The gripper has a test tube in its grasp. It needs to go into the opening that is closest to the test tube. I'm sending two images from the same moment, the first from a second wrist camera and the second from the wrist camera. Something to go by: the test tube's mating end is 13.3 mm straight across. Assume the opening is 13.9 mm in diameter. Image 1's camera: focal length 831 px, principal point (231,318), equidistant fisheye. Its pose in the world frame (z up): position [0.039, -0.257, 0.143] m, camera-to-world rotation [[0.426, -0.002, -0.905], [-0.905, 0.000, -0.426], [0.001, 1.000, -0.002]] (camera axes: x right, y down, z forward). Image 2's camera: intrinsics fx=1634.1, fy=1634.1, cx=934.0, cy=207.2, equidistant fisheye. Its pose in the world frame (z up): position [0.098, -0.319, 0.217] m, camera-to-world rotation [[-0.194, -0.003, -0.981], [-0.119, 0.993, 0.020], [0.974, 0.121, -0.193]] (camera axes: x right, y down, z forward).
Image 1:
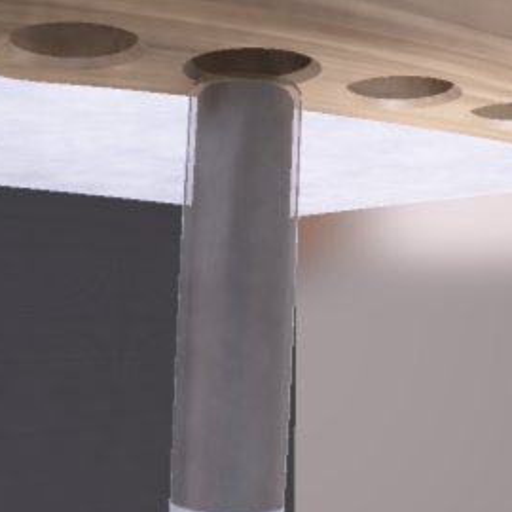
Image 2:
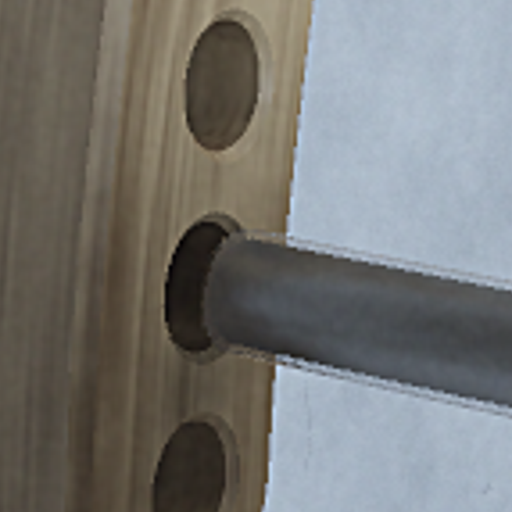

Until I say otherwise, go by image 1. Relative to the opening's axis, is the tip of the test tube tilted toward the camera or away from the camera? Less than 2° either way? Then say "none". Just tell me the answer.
none

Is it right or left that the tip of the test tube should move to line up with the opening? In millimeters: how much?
Right, 0.7 mm

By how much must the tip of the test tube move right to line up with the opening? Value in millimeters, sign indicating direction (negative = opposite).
0.7

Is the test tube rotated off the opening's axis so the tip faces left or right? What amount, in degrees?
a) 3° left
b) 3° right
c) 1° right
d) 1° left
b

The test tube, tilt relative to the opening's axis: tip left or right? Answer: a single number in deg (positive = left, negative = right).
-3

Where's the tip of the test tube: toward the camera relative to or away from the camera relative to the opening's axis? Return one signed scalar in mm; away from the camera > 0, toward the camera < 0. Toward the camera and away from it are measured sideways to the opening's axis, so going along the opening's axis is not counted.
1.6

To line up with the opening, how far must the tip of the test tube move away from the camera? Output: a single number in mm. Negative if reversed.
-1.6

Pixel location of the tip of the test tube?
(246,86)

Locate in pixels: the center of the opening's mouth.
(251,69)

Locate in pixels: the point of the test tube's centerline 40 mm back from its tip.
(230,429)

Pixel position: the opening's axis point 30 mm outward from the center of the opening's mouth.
(252,329)

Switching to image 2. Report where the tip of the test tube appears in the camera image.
(231,288)

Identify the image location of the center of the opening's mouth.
(210,288)

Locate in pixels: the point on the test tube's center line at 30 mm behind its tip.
(479,342)

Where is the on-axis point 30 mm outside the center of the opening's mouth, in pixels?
(454,332)

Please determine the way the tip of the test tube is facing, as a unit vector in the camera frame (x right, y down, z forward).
[-0.97, -0.16, 0.16]

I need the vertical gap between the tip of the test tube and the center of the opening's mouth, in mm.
1.5 mm

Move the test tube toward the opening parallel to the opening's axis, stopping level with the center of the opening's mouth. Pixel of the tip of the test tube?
(220,286)

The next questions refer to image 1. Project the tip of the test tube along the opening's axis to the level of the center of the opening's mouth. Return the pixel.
(246,73)
